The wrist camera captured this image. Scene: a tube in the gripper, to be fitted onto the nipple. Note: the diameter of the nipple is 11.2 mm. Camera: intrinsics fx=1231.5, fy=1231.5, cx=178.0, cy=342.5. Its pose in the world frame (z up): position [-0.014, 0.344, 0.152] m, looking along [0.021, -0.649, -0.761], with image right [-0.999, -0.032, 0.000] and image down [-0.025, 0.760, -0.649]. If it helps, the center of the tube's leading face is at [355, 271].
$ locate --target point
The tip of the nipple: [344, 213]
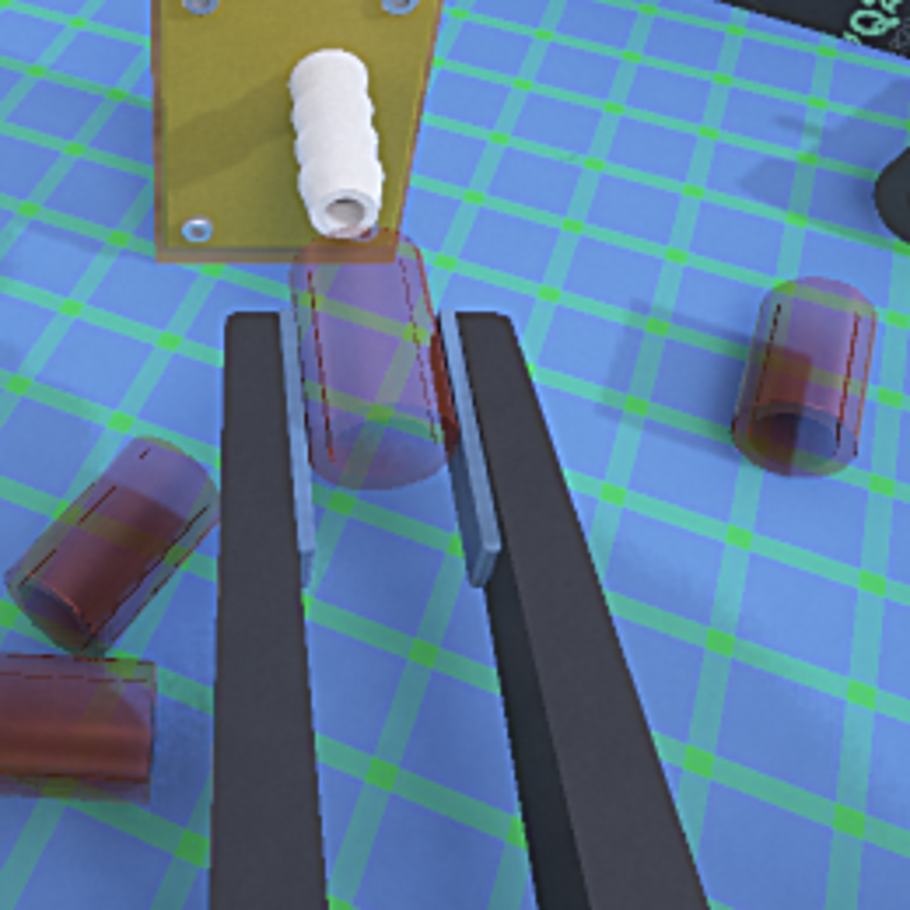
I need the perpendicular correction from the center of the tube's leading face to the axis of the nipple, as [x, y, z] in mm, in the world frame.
[0.1, 0.0, -1.6]
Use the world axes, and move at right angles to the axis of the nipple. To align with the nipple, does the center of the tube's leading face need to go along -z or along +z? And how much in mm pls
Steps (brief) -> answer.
Move right ≈ -0.4 mm, along [-0.98, -0.03, 0.19]
Move to the far side ≈ 1.6 mm, along [-0.19, -0.01, -0.98]
z: -0.4 × 0.19 + 1.6 × -0.98 = -1.6 mm
So: -z, 1.6 mm
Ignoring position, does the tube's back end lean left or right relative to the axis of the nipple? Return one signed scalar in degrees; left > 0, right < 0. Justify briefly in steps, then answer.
Leading end at [355, 271]
20 mm back along its center line: [375, 401]
If it were straight, that would be at [372, 400]
The difference has a component of 2.7 px right
At about 8.99 px/mm, that's 2.7 / 8.99 = 0.3 mm
Its back end leans asin(0.3 / 20) = 1° that way, so its leading end points left
So: -1
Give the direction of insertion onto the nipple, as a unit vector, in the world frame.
[0.03, -1.00, 0.00]
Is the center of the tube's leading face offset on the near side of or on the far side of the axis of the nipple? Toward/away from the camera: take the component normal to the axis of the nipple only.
near side
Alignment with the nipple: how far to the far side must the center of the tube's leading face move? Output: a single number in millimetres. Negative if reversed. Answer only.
1.6
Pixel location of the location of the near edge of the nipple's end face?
[341, 189]
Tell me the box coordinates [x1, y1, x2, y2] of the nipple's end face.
[311, 189, 378, 237]
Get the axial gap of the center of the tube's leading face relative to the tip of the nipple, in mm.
12.0 mm
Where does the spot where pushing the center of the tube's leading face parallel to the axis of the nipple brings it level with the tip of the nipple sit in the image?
[347, 204]
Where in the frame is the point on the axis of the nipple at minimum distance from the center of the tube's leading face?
[353, 280]
